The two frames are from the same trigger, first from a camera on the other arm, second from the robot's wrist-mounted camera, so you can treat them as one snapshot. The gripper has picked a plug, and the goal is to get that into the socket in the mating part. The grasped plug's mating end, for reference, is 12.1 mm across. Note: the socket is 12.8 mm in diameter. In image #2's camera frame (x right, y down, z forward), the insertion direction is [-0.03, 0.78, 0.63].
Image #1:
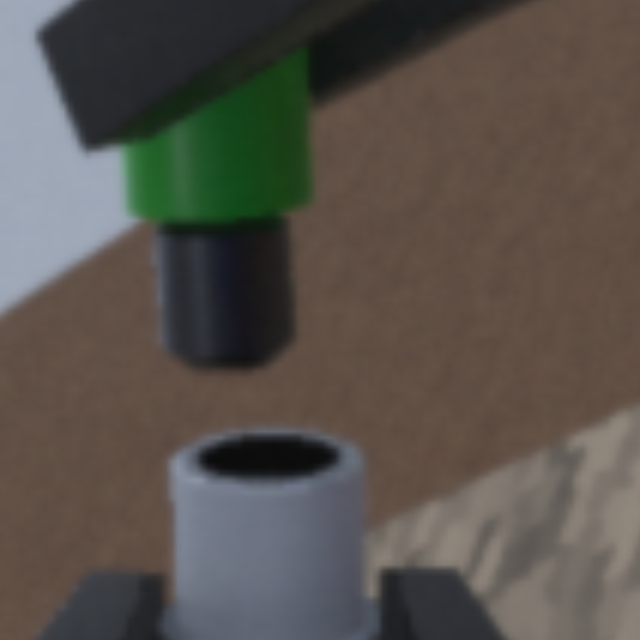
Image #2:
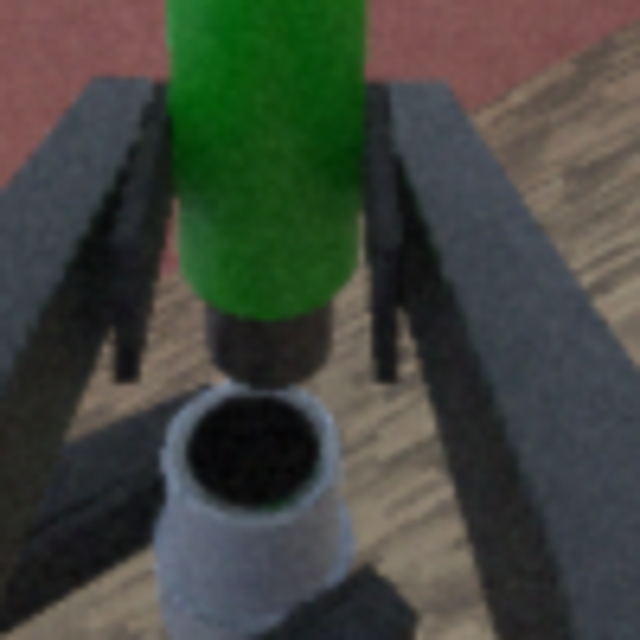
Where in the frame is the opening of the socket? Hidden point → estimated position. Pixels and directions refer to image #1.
x=268, y=457

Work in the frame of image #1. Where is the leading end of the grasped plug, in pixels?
x=231, y=360

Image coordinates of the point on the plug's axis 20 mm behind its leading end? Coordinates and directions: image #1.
x=215, y=135

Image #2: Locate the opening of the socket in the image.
x=252, y=449

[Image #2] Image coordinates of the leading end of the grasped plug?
x=270, y=352

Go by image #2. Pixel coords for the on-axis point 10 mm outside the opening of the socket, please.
x=251, y=384

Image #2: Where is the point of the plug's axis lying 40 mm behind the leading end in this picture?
x=267, y=28

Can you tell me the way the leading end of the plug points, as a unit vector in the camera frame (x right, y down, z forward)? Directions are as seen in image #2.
[-0.03, 0.81, 0.58]

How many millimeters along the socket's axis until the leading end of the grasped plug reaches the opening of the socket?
7 mm

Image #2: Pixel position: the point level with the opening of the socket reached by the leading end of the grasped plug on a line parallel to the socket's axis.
x=270, y=401

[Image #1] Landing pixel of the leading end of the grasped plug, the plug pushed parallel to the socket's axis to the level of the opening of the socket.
x=232, y=441

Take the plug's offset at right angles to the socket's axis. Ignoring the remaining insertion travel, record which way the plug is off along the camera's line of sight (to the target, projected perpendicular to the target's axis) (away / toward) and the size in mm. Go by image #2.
Away, 5 mm

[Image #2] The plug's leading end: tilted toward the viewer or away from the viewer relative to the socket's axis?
Toward

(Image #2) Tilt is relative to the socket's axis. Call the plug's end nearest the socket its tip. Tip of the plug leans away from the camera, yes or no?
No

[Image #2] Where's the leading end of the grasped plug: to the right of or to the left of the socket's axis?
Right

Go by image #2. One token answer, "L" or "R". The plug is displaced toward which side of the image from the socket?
R
